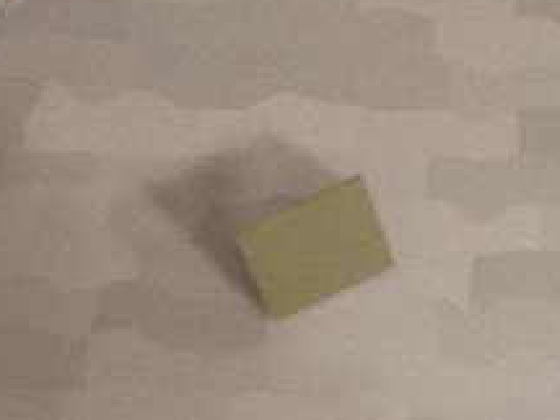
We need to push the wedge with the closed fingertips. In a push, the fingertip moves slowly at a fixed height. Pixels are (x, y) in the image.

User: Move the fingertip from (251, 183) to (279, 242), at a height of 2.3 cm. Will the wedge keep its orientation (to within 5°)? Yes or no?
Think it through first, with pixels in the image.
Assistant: In the image, it goes mostly down.
The center of mass is at (311, 240). Projected to the push's height, it's at (311, 235).
The push's line passes left of the center of mass.
Pushing down, left of the center of mass, turns it counterclockwise.
Answer: No
